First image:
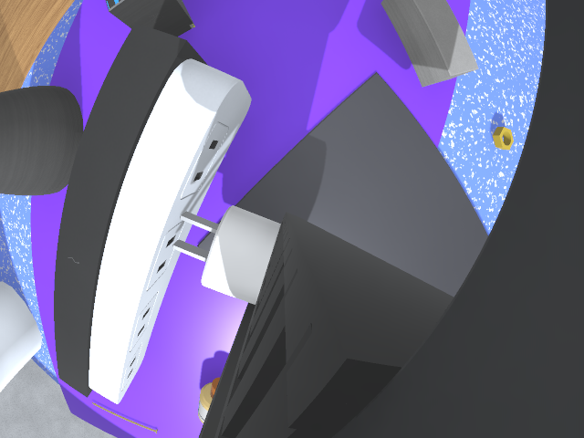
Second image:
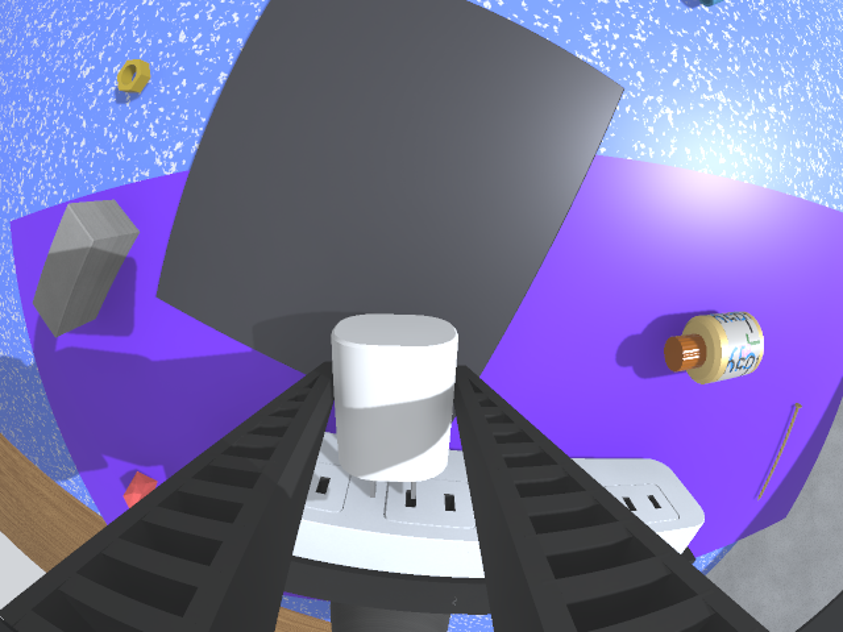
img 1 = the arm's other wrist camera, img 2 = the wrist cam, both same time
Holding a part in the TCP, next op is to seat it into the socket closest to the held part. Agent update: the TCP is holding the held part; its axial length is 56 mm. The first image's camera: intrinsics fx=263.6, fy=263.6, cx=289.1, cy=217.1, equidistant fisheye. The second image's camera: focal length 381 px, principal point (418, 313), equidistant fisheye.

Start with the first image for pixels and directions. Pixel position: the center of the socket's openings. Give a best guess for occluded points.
(166, 254)
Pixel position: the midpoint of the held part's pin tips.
(178, 229)
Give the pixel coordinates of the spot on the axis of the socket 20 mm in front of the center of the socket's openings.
(209, 277)
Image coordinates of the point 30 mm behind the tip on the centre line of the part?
(249, 257)
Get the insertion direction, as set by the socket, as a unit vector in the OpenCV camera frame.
[-0.87, -0.46, -0.15]
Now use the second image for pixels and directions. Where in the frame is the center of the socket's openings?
(430, 500)
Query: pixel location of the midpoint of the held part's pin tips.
(393, 492)
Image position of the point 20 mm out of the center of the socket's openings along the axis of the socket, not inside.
(441, 453)
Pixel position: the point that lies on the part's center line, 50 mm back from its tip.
(394, 349)
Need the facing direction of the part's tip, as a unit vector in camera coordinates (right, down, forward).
[-0.04, 0.96, 0.28]
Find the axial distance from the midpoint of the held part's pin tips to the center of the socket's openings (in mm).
0.9 mm
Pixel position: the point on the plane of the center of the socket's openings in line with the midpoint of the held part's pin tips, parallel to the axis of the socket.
(392, 494)
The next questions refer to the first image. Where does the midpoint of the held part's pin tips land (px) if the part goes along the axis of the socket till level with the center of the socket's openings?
(176, 228)
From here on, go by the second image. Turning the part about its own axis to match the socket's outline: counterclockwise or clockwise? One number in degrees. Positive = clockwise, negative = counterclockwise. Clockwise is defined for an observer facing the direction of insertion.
2.1
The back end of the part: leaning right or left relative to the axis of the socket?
Left
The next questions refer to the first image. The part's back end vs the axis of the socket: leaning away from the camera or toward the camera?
Toward
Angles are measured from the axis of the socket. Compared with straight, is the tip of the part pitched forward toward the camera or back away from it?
The tip is pitched back away from the camera.
